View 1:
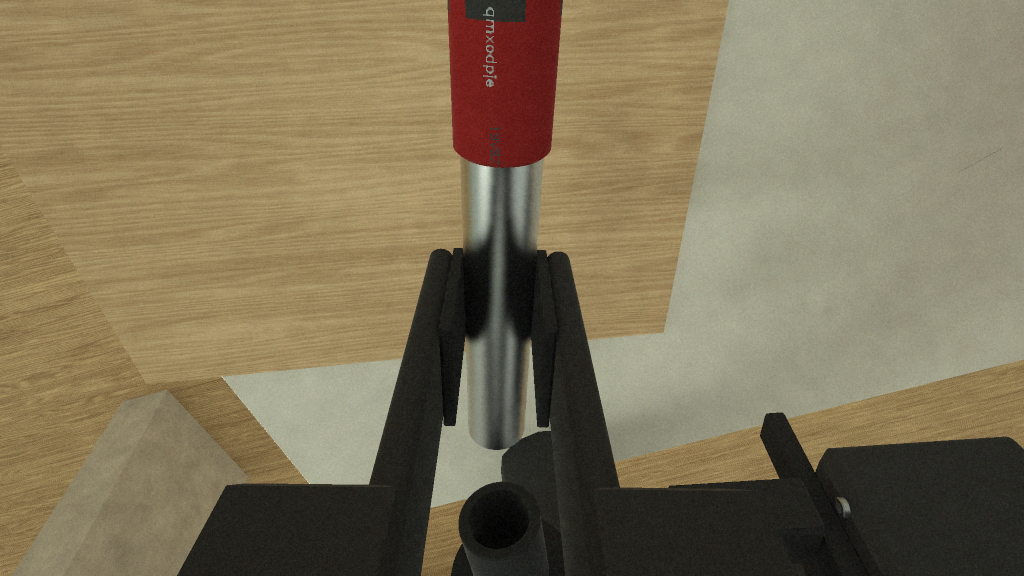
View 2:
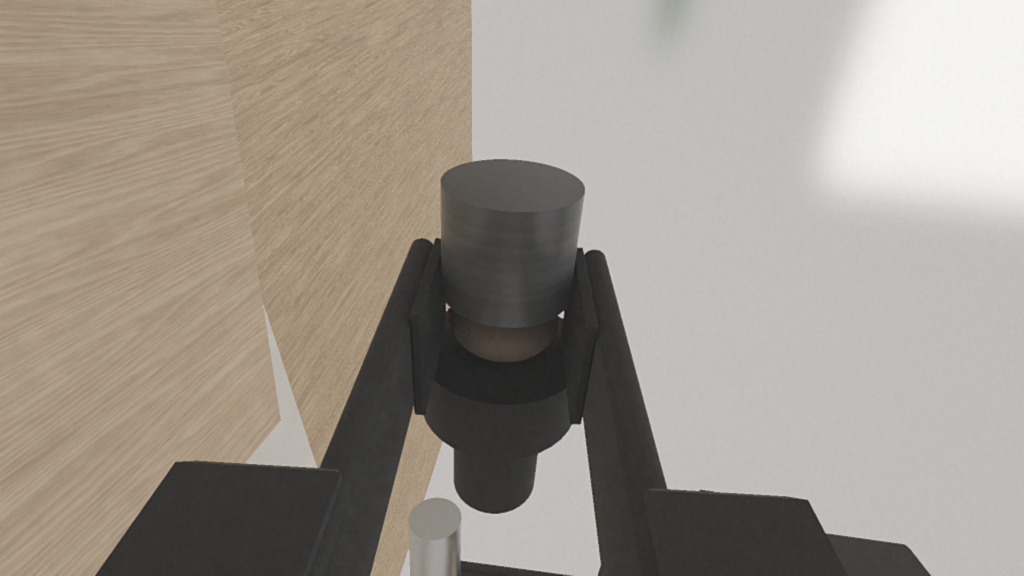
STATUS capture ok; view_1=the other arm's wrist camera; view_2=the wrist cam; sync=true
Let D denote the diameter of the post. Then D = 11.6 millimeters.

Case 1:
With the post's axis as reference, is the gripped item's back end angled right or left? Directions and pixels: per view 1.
right
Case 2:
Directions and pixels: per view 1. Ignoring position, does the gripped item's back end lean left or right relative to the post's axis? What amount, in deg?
right, 9°
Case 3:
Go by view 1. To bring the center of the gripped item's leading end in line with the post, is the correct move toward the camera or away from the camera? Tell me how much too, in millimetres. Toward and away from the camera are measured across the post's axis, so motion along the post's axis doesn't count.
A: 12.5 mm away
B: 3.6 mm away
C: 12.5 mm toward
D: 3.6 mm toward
A
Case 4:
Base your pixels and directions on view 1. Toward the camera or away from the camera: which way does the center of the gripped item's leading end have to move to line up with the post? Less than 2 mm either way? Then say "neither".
away
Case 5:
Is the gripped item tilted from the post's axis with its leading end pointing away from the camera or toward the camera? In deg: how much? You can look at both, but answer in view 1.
away, 1°
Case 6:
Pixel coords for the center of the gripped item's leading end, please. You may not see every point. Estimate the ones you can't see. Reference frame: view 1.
(499, 518)
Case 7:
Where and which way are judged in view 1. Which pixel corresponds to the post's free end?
(496, 426)
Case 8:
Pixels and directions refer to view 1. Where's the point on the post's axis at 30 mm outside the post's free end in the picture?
(494, 505)
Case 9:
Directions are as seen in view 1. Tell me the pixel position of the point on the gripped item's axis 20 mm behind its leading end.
(510, 565)
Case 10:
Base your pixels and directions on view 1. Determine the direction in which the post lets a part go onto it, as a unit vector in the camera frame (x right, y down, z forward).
[0.03, -0.80, -0.60]
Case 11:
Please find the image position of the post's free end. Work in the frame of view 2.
(435, 517)
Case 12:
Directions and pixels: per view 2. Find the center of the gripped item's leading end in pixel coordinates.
(494, 478)
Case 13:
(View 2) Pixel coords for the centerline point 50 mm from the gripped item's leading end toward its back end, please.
(507, 271)
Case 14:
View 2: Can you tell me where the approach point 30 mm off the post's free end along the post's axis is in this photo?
(434, 405)
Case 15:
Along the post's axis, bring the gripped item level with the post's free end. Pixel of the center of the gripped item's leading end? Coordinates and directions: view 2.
(491, 524)
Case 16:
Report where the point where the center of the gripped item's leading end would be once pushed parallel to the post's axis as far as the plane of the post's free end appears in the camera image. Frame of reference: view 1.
(500, 480)
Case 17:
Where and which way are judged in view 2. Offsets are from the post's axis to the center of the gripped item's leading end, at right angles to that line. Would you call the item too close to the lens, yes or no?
Yes
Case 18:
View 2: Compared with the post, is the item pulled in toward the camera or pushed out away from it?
Pulled in
